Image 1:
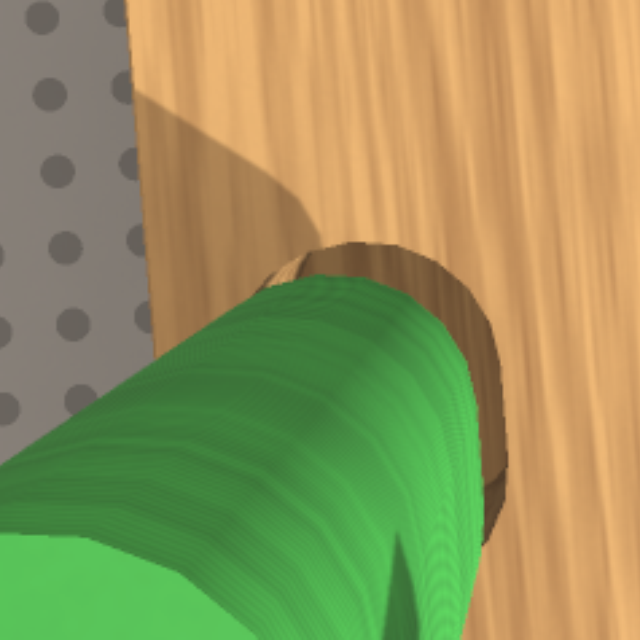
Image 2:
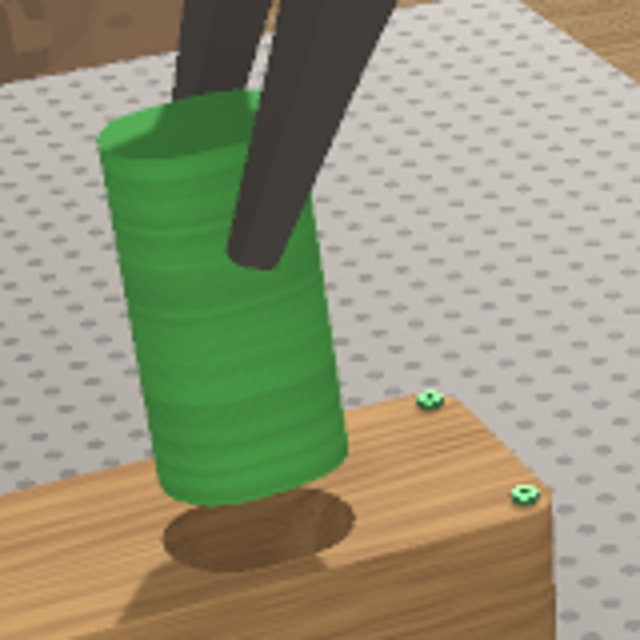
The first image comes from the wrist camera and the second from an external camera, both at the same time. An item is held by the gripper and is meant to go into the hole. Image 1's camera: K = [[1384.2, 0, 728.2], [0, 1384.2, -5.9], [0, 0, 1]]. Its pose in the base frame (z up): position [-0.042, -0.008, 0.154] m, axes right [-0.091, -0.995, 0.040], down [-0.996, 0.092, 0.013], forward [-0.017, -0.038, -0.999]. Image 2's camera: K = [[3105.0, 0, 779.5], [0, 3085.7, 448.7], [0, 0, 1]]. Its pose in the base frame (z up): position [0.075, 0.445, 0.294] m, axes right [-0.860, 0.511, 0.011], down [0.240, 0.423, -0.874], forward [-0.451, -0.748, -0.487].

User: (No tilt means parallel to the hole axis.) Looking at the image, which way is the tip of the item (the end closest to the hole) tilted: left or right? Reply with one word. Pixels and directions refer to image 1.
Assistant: left

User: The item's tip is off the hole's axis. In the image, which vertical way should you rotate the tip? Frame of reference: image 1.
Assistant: Up

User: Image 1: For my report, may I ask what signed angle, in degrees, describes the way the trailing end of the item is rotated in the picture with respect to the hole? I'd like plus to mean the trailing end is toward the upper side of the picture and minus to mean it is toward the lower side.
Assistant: +3°

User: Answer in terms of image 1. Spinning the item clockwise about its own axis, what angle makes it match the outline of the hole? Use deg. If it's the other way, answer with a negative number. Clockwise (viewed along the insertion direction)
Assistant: 0

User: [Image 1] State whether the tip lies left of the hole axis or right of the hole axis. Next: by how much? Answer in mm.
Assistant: 0.1 mm left
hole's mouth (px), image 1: (365, 424)
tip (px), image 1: (330, 474)
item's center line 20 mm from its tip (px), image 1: (269, 567)
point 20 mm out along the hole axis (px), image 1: (305, 512)
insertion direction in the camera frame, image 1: [-0.04, -0.01, 1.00]
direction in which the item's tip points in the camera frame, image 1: [-0.09, 0.05, 0.99]
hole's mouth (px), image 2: (259, 528)
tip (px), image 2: (254, 464)
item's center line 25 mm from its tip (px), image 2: (231, 327)
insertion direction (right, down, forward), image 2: [-0.01, 0.87, 0.49]
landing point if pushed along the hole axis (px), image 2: (259, 528)
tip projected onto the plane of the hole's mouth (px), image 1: (364, 424)
